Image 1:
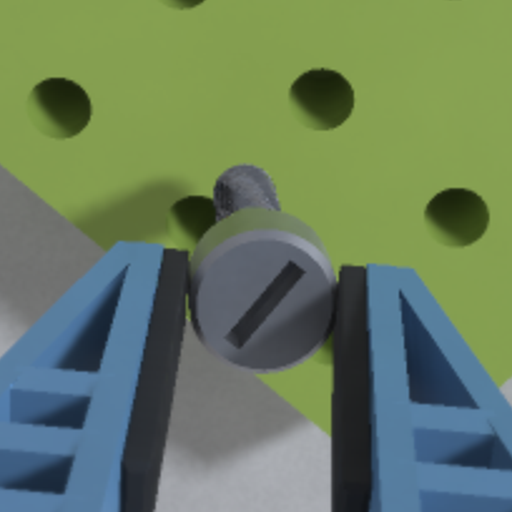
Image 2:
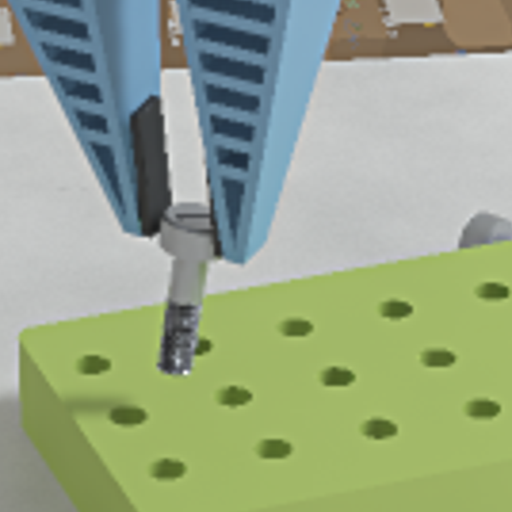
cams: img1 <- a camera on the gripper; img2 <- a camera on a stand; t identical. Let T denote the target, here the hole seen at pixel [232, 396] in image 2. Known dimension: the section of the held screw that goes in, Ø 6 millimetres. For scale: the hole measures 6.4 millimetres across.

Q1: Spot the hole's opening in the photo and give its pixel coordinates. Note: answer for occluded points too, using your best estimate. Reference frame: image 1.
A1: (321, 99)

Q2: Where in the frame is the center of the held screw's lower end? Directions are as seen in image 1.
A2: (244, 192)

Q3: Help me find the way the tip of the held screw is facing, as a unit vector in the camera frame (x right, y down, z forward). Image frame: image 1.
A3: [-0.06, -0.15, 0.99]

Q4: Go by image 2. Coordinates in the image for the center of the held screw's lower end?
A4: (174, 368)

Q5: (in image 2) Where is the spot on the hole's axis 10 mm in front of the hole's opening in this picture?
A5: (232, 342)

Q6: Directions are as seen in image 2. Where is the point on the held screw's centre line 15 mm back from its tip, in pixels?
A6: (187, 285)

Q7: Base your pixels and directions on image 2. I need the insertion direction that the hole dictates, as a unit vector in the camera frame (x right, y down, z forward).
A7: [0.02, 0.86, 0.51]

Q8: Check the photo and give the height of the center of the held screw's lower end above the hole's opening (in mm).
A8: 6.8 mm

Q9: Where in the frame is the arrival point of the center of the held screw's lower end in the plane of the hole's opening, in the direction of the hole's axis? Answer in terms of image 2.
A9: (174, 405)

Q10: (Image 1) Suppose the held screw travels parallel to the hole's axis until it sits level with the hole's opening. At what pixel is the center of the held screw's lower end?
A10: (247, 164)

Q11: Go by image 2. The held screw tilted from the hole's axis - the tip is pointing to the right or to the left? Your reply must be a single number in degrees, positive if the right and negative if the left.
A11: -8.3

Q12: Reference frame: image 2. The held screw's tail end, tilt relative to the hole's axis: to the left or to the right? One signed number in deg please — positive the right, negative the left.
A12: +8.3

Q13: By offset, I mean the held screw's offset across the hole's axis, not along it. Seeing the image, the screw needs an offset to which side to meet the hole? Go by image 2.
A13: The right

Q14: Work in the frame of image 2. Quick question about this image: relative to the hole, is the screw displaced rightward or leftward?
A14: It's displaced leftward.

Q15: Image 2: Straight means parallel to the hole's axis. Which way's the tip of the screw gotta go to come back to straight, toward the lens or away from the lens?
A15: Away

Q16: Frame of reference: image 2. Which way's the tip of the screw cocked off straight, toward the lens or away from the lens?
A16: Toward

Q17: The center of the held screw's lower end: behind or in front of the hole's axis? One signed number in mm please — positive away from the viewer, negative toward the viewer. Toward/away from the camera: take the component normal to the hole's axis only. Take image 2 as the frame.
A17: -2.8

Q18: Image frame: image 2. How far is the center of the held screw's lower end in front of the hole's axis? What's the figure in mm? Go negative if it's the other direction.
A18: +2.8

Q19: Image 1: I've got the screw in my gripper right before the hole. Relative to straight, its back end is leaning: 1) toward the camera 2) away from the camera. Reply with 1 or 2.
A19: 1
